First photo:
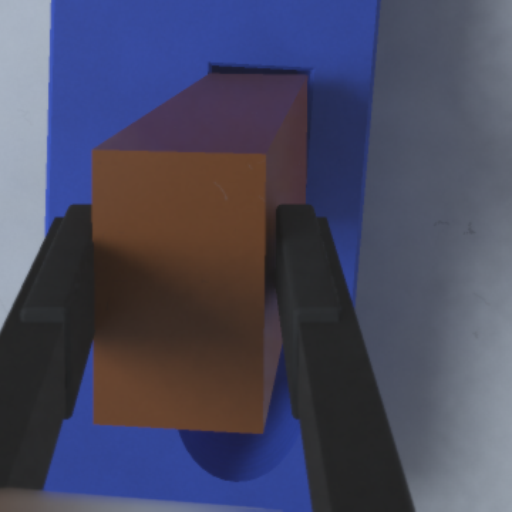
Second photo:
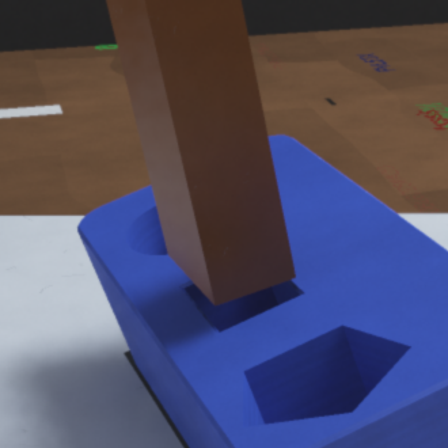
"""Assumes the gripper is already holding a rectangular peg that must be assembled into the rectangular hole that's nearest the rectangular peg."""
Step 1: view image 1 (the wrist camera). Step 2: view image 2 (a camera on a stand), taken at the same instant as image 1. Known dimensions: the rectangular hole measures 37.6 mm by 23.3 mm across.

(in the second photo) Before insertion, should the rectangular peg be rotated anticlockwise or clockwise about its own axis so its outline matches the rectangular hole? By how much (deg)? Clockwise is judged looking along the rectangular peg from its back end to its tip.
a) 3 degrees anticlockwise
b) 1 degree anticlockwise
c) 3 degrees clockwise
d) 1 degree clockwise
c
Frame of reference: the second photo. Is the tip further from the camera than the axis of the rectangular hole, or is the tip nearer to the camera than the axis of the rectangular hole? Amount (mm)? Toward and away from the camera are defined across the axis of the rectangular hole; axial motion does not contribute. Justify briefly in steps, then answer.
The second photo: tip at [230, 266], rectangular hole at [239, 289]
The first photo: tip at [257, 153], rectangular hole at [256, 146]
Let g be the gap along the axis, d the offset away from the second photo's camera, and s the offset to the right in the second photo
s ≈ 0.0 mm
In the second photo it looks 6.7 mm out along the axis: 0.92 g + 0.4 d = 6.7
In the first photo it looks 1.7 mm out along the axis: 0.24 g + 0.92 d - 0.32 s = 1.7
Solving: g = 7.3 mm, d = -0.1 mm
=> nearer, 0.1 mm
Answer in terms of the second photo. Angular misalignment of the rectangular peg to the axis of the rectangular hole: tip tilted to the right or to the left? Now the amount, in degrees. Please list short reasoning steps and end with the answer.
Tip at [230, 266]
50 mm back along its center line: [191, 90]
If it were straight, that would be at [163, 95]
The difference has a component of 27.7 px to the right
At about 4.0 px/mm, that's 27.7 / 4.0 = 6.9 mm
Its back end leans asin(6.9 / 50) = 8° that way, so its tip points to the left
=> left, 8 degrees
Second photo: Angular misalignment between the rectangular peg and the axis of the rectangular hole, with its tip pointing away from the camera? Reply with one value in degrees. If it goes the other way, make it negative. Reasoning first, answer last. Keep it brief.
If it were straight, the rectangular peg would be seen about 67° from end-on
It's seen about 64° from end-on
Its back end leans 67 - 64 = 3° nearer to the camera, so its tip points further from the camera
=> 3
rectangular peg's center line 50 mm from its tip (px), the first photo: [233, 196]
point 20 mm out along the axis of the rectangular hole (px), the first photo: [259, 168]
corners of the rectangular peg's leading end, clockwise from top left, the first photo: [209, 73], [307, 75], [305, 234], [208, 230]
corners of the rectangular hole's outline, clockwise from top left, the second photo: [182, 285], [258, 251], [300, 293], [219, 331]
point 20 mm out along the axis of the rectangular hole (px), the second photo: [214, 224]
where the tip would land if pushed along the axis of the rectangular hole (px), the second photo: [239, 289]
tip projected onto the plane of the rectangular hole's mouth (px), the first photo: [256, 146]
